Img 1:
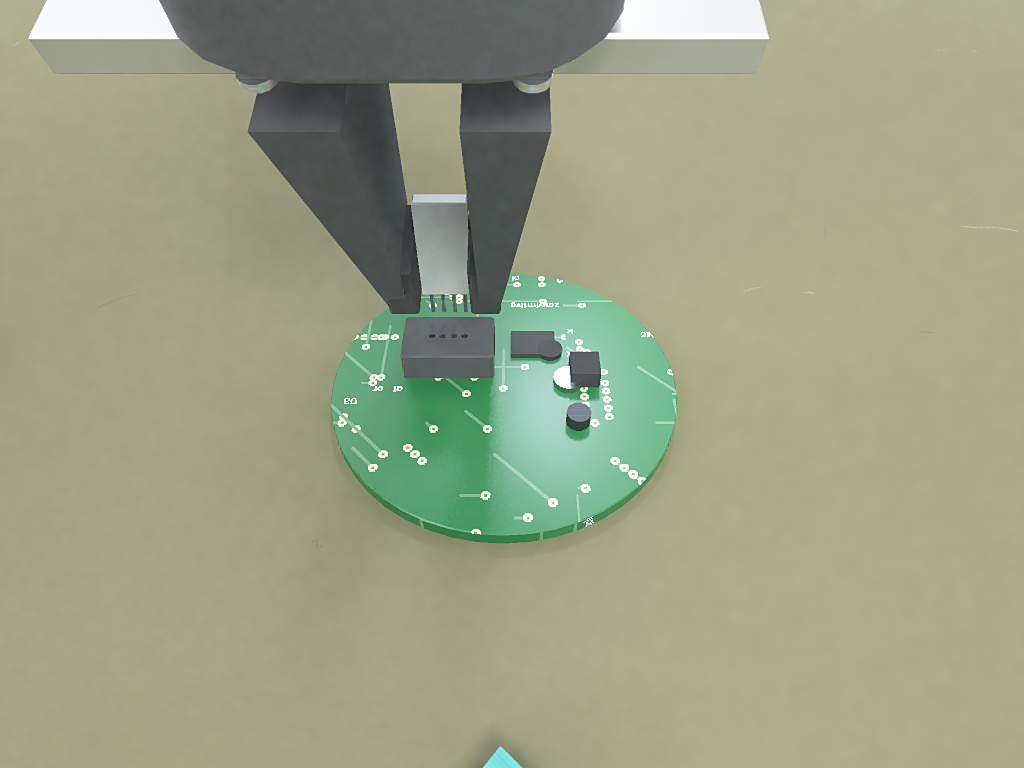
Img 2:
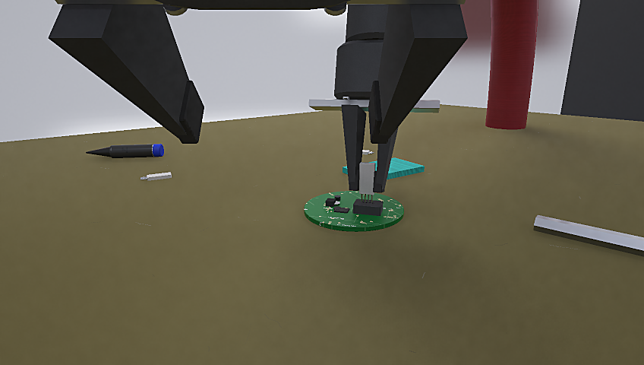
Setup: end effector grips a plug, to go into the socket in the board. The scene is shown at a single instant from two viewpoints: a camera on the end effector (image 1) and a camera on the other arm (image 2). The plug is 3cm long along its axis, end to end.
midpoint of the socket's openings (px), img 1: (448, 335)
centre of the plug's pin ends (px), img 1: (449, 310)
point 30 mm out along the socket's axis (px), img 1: (437, 226)
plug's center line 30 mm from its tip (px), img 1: (439, 198)
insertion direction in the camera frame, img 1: [0.00, 0.67, 0.74]
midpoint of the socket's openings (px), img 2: (368, 202)
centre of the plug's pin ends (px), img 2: (366, 201)
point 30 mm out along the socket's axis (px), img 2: (369, 165)
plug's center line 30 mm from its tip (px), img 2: (367, 163)
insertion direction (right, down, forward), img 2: [0.01, 0.95, 0.30]
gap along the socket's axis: 2.8 mm
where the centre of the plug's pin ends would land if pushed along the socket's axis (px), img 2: (366, 205)
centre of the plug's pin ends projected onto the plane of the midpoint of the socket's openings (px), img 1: (450, 319)
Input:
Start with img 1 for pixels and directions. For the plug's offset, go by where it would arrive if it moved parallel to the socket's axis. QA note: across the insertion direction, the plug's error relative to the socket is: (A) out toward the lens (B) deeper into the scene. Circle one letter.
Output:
B
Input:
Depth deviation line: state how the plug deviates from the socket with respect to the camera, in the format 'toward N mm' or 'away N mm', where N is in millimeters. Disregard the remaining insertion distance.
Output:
away 5.4 mm
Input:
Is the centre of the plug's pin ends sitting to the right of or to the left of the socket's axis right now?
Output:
right
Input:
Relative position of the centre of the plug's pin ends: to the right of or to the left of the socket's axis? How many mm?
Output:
right, 0.9 mm
